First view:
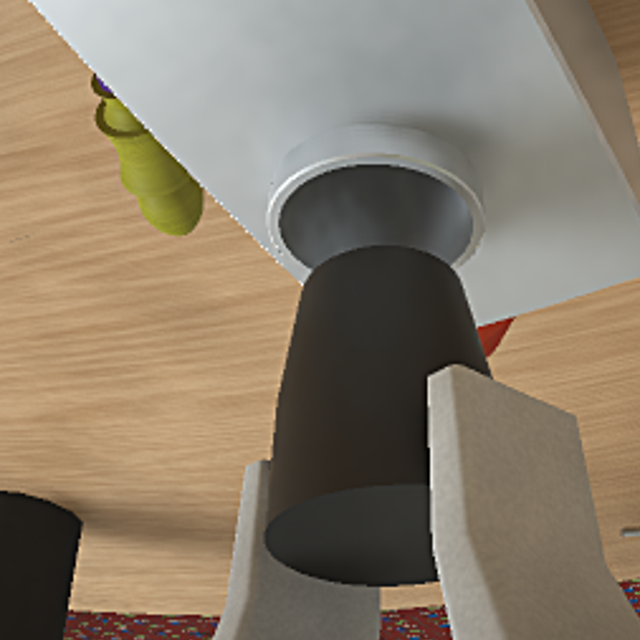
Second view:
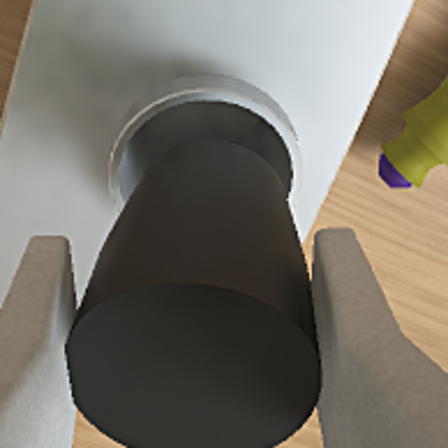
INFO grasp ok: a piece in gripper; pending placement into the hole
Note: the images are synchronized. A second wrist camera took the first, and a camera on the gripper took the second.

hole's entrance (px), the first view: (375, 230)
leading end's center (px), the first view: (382, 300)
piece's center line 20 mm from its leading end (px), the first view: (387, 407)
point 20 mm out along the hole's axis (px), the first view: (373, 333)
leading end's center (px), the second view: (210, 206)
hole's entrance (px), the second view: (206, 179)
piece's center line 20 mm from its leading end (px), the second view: (202, 281)
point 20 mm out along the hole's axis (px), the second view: (209, 242)
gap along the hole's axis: 12.6 mm
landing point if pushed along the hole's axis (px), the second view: (208, 169)
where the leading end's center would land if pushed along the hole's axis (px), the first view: (383, 237)
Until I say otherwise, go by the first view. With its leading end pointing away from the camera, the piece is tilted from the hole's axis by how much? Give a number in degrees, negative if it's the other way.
4.8
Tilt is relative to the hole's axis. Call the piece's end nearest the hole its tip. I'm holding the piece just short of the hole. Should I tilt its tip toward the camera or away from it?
Toward the camera.
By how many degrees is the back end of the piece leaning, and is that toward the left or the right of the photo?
2.8°, toward the right.
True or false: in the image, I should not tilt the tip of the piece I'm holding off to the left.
True
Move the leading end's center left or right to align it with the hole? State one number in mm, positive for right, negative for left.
-1.3
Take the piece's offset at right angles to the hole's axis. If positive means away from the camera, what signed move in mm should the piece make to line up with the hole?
-1.7 mm
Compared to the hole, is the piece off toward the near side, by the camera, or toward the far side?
Toward the far side, 1.7 mm.
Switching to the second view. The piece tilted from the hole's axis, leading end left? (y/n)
no
